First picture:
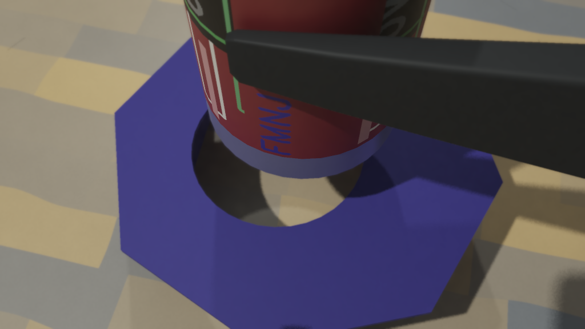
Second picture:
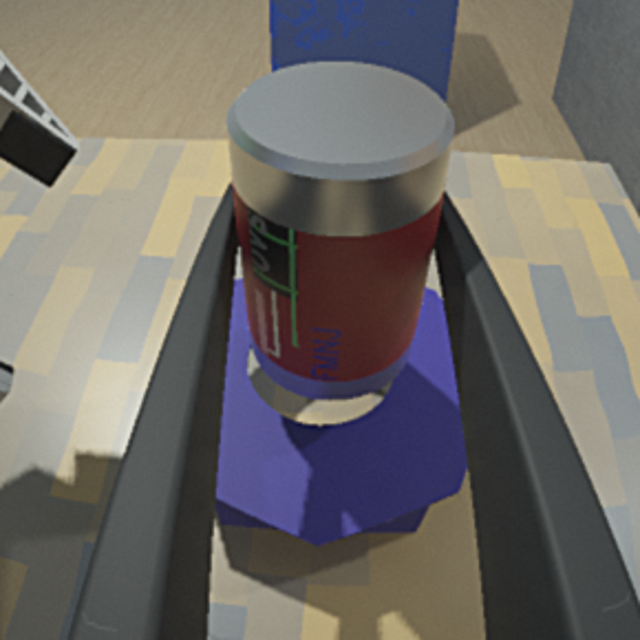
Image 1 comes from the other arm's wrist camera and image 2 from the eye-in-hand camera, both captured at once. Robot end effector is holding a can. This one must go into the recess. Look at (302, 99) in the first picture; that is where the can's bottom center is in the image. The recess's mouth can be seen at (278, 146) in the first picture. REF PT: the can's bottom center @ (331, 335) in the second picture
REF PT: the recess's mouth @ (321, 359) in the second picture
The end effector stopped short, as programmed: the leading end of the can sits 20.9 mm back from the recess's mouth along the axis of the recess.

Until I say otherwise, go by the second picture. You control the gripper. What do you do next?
Move the can 3 mm to the left and 6 mm further from the camera. Then slide it straight in.
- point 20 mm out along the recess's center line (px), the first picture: (276, 106)
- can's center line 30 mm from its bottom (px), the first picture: (305, 13)
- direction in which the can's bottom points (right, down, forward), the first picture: [-0.01, 0.49, 0.87]
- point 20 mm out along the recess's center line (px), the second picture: (322, 321)
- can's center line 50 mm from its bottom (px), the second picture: (337, 200)
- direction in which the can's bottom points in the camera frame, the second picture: [0.00, 0.76, 0.65]
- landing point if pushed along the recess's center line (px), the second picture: (329, 375)
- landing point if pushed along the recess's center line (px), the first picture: (301, 142)
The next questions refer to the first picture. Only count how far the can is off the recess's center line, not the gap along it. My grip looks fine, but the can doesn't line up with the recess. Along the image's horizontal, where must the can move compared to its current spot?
To the left of it.
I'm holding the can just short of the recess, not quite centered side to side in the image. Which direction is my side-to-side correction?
Leftward.
